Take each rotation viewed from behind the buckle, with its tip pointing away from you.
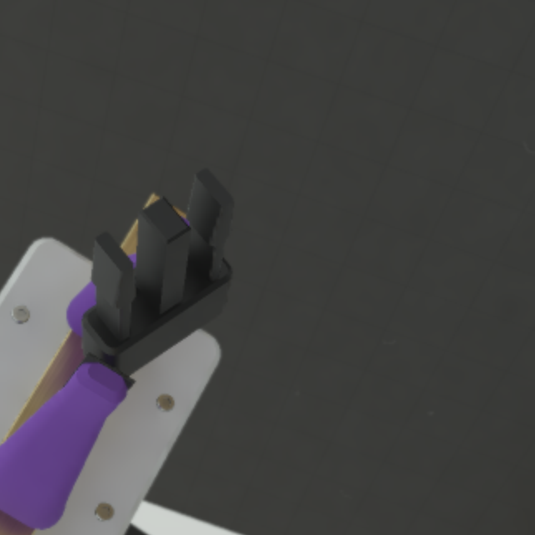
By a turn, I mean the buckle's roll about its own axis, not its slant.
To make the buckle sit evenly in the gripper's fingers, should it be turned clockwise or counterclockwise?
clockwise
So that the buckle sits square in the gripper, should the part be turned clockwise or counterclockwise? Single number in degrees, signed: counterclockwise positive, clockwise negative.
-26
